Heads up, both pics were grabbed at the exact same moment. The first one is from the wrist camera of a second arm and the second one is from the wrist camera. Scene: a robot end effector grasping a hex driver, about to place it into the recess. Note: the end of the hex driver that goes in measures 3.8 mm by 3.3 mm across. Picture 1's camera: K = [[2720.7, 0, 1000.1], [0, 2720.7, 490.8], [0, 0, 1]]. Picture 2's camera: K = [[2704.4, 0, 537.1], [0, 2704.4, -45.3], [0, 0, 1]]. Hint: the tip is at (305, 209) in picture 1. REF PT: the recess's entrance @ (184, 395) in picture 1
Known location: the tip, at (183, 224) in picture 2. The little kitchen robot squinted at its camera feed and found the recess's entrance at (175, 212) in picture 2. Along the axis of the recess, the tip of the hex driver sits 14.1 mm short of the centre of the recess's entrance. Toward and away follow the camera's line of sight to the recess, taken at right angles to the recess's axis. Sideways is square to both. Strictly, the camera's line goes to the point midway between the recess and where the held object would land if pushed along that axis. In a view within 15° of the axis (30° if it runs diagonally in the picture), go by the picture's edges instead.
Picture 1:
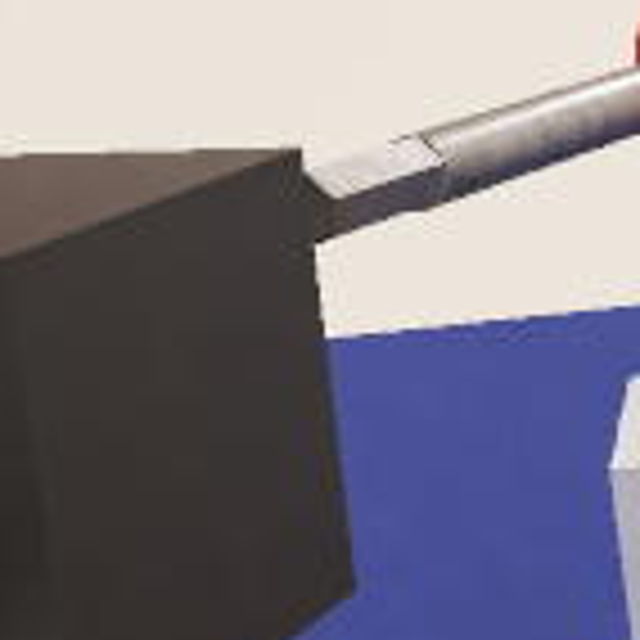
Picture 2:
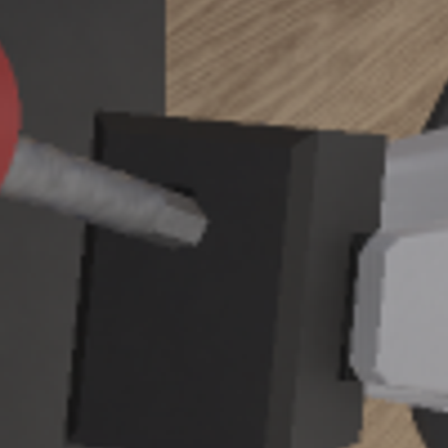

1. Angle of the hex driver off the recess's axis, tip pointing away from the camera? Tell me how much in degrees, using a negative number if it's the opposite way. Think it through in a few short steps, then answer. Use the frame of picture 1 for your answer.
Tip at (305, 209)
30 mm back along its center line: (589, 115)
If it were straight, that would be at (531, 114)
The difference has a component of 53.3 px towards the camera
At about 16.56 px/mm, that's 53.3 / 16.56 = 3.2 mm
Its back end leans asin(3.2 / 30) = 6° that way, so its tip points away from the camera
Final answer: 6
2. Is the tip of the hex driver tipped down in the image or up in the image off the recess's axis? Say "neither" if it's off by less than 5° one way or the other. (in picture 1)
neither
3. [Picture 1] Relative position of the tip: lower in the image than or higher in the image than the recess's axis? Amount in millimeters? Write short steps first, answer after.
Tip at (305, 209), recess at (184, 395)
Gap along the axis ≈ 14.1 mm
Pushed straight in, it lands at (160, 271)
Its miss has a component of 122.9 px up in the image
Scale that way ≈ 24.49 px/mm
Offset = 122.9 / 24.49 = 5.0 mm
Final answer: 5.0 mm higher
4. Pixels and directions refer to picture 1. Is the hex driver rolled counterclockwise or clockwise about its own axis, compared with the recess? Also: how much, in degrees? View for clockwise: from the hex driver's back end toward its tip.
13° counterclockwise
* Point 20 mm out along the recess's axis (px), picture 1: (376, 295)
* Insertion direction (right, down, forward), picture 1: [-0.18, 0.28, -0.94]
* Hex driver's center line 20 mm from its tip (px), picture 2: (90, 192)
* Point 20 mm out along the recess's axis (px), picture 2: (86, 214)
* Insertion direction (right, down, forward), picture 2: [0.19, 0.08, 0.98]
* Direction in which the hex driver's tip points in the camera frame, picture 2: [0.18, 0.20, 0.96]
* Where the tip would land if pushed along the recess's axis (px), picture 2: (240, 221)
